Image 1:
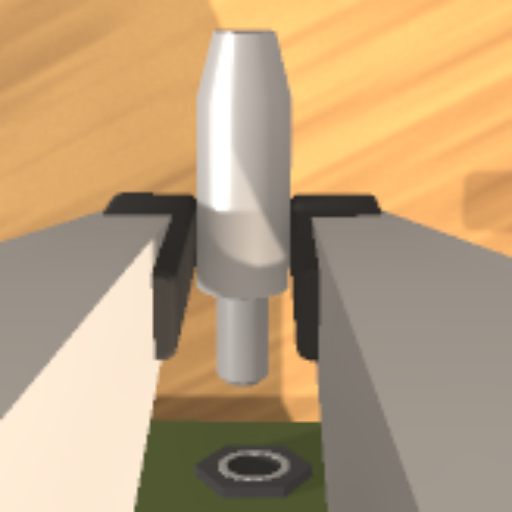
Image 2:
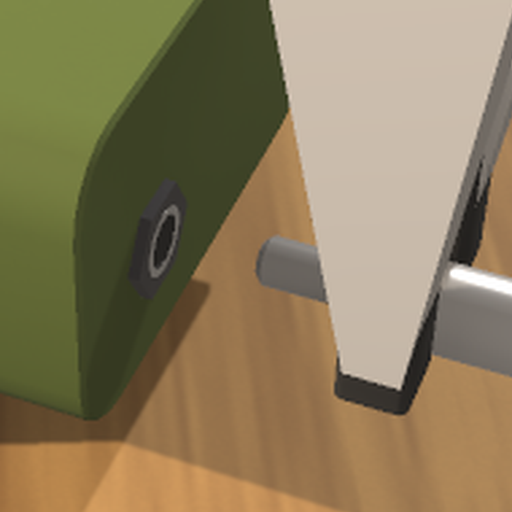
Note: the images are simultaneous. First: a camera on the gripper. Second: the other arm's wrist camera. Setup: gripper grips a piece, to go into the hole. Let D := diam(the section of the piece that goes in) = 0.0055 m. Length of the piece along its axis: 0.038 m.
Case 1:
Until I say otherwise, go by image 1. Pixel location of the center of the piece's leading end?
[242, 379]
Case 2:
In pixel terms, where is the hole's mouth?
[253, 465]
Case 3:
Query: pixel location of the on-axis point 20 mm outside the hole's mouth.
[253, 297]
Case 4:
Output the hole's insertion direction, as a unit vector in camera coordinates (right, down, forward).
[0.00, 0.98, 0.18]
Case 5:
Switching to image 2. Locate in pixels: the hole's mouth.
[164, 241]
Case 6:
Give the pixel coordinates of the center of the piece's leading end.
[261, 258]
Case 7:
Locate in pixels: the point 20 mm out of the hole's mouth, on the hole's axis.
[341, 293]
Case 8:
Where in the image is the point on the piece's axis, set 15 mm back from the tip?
[396, 295]
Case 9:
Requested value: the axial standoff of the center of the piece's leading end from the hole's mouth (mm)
11
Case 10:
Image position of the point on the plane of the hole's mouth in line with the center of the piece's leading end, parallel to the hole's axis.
[168, 231]
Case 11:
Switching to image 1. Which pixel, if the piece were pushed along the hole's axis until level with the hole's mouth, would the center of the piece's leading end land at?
[243, 467]
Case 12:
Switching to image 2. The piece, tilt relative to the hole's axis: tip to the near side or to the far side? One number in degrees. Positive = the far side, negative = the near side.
1
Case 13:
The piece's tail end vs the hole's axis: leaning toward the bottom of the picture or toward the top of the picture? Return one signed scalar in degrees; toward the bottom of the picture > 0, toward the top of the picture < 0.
-1
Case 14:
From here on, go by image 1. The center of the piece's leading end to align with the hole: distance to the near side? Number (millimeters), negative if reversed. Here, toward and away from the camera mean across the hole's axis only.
0
